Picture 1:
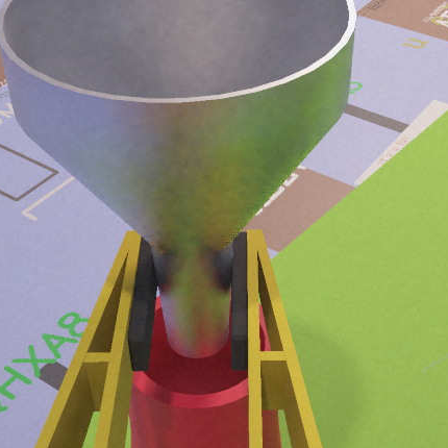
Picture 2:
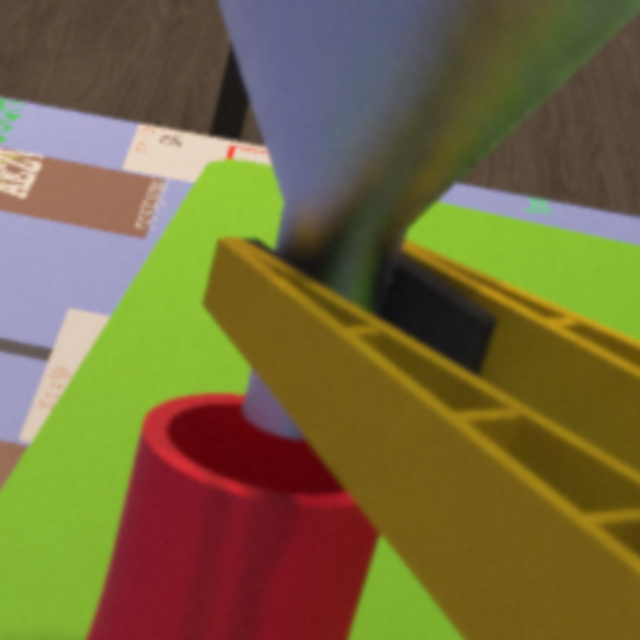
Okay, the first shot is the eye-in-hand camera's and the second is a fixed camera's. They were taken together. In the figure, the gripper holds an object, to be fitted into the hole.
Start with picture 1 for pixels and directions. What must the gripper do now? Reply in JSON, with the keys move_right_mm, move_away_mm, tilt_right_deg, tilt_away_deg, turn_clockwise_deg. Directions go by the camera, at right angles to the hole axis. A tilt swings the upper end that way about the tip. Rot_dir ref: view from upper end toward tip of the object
{"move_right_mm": 0.3, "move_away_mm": 2.3, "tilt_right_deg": 0, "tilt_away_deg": 0, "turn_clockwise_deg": 0}
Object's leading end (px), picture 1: [197, 334]
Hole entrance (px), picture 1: [200, 342]
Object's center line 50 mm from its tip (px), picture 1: [181, 69]
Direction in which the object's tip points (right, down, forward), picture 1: [0.00, 0.77, 0.63]
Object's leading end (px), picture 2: [290, 418]
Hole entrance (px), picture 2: [269, 447]
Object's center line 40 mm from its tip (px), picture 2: [393, 40]
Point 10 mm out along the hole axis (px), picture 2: [292, 361]
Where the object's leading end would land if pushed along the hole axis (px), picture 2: [280, 457]
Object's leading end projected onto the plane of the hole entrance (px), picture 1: [198, 352]

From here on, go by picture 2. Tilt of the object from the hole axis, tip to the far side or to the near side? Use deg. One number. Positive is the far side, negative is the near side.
0

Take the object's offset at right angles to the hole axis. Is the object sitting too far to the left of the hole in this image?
No

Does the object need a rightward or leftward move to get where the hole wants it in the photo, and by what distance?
Leftward, 1.3 mm
